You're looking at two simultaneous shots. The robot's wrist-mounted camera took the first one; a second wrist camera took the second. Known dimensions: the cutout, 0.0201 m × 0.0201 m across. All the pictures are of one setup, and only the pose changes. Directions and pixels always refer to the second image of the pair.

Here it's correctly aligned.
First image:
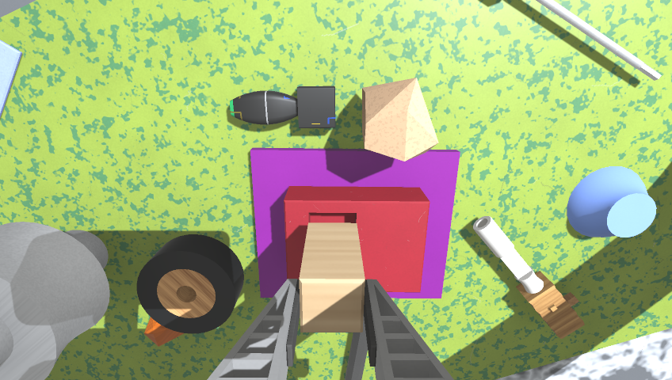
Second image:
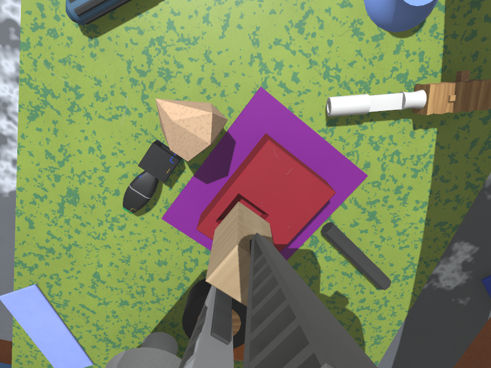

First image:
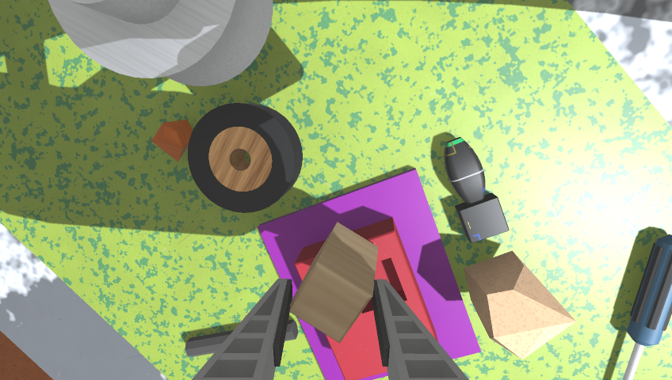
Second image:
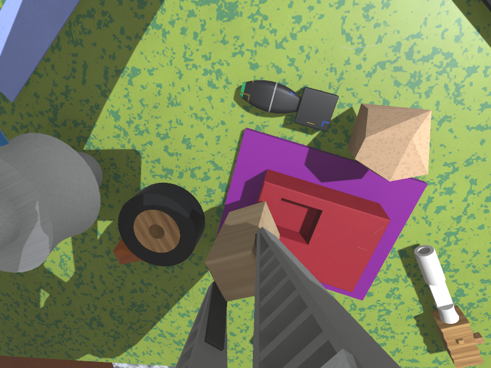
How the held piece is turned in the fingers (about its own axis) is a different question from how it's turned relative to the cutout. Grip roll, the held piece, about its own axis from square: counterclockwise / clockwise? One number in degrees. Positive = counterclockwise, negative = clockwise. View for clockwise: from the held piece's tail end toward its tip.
-30

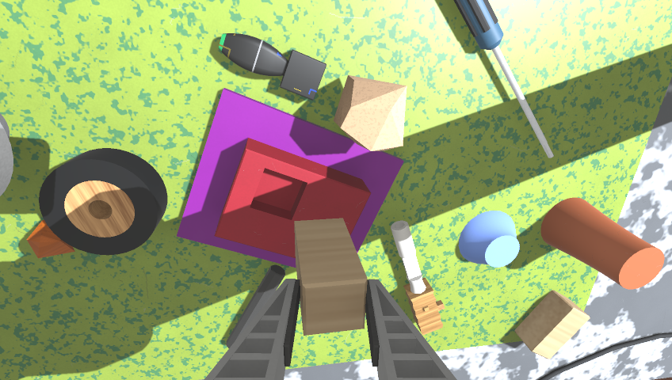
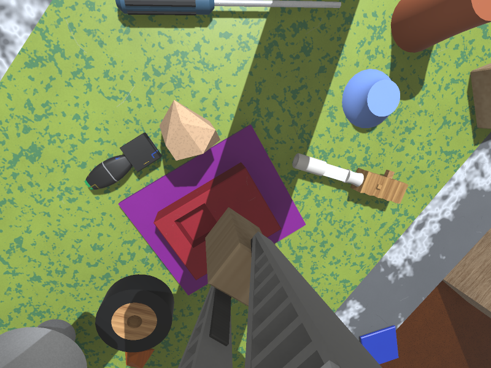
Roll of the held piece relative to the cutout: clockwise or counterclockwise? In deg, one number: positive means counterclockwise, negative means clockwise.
23
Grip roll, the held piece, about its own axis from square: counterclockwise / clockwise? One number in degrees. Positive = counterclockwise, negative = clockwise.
0

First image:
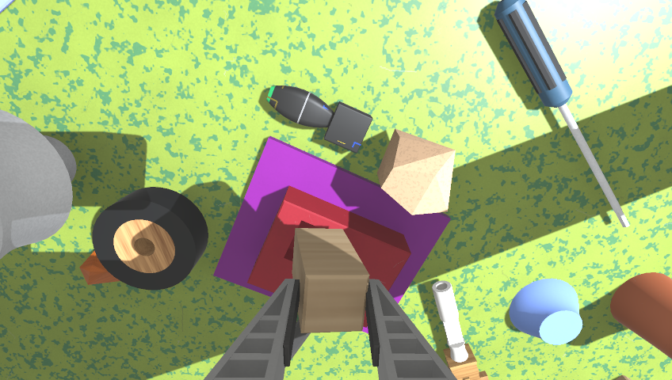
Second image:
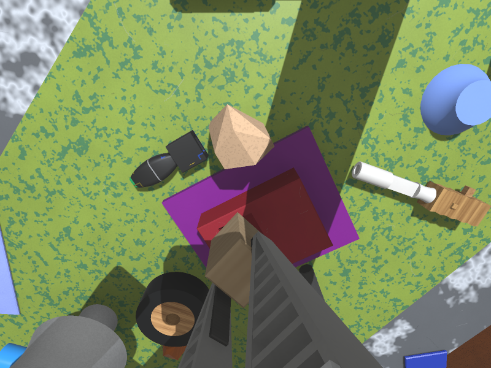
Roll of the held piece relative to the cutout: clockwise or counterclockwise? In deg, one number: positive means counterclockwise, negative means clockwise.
19
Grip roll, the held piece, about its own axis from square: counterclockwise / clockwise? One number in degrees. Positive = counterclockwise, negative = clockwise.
-5
